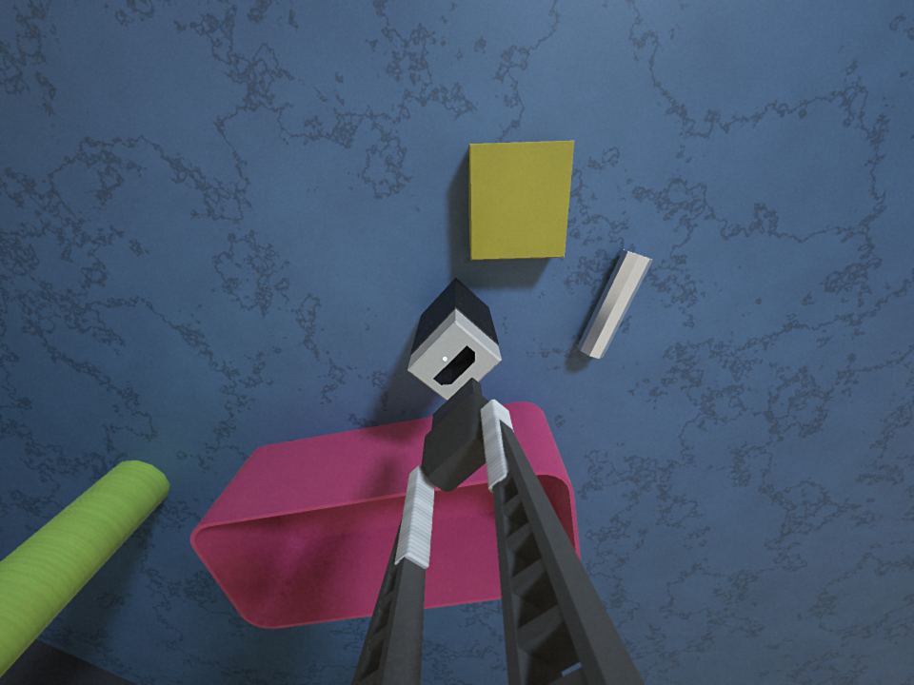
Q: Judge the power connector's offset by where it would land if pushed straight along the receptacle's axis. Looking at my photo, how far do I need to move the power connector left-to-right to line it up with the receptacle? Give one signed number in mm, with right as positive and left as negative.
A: -1 mm
